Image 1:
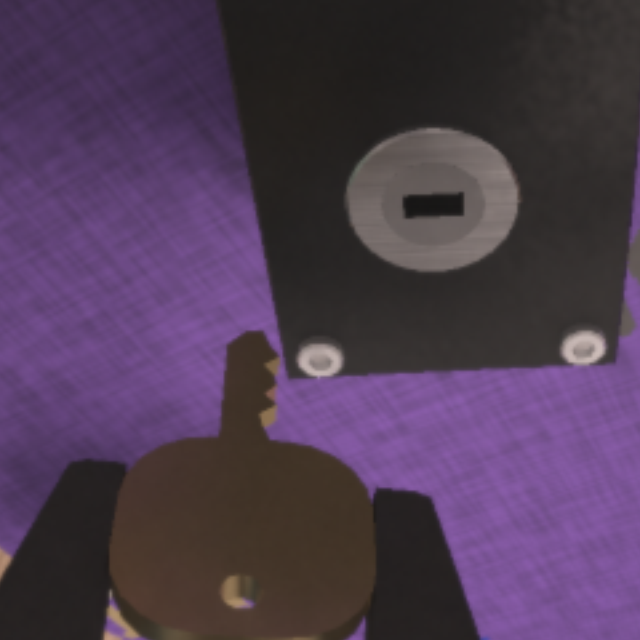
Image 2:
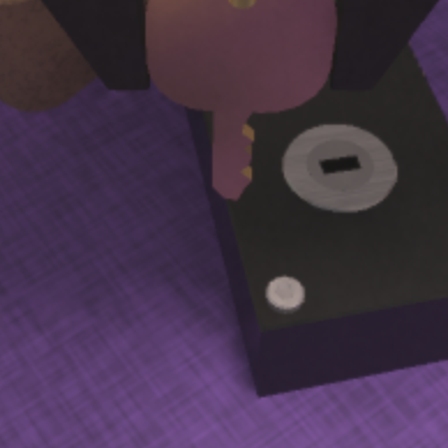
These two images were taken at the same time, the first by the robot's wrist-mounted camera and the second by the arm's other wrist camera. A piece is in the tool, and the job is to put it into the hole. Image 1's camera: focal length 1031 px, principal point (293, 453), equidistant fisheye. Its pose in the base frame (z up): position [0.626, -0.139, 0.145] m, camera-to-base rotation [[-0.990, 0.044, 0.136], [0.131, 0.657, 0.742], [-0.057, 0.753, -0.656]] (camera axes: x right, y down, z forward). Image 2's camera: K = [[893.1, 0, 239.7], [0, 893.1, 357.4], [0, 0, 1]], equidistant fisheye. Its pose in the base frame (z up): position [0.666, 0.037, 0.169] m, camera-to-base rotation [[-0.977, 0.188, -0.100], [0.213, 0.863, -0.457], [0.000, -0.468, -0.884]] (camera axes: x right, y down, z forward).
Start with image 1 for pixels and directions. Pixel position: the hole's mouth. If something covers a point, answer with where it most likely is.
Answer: (433, 205)

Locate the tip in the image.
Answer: (254, 339)

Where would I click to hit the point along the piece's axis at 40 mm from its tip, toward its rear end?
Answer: (240, 597)

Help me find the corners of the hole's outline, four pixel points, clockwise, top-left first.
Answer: (402, 195), (463, 192), (464, 215), (404, 218)

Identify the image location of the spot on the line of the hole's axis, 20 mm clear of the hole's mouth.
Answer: (441, 311)

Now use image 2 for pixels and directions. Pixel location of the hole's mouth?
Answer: (340, 164)

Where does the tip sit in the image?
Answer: (231, 193)

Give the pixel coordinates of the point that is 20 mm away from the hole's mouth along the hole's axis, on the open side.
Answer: (350, 89)

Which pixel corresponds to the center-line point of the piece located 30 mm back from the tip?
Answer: (239, 50)

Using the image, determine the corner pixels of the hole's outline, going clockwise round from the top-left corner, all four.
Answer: (318, 160), (356, 155), (361, 168), (323, 174)

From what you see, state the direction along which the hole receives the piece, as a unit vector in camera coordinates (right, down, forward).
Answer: [0.00, 0.47, 0.88]

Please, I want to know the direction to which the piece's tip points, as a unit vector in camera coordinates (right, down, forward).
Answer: [-0.04, 0.54, 0.84]

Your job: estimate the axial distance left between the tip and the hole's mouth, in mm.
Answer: 10.7 mm

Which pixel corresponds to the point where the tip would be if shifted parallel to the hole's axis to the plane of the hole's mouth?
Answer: (232, 230)

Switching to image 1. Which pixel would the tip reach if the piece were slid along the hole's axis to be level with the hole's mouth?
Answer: (261, 284)

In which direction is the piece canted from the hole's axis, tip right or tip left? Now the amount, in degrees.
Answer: Left, 3 degrees

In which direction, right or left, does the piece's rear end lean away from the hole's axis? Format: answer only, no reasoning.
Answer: Right

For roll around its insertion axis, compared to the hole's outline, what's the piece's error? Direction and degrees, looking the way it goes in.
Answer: Clockwise 12°

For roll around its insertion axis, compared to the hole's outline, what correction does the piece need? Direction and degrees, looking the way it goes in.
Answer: Counterclockwise 12°

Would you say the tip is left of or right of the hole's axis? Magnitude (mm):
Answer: Left, 21.4 mm

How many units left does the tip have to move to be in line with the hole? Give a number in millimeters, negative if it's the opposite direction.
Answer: -21.4

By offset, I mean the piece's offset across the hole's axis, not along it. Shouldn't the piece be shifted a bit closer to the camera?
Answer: Yes

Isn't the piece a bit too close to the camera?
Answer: No

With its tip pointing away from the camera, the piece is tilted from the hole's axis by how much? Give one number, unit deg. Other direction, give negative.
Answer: 5
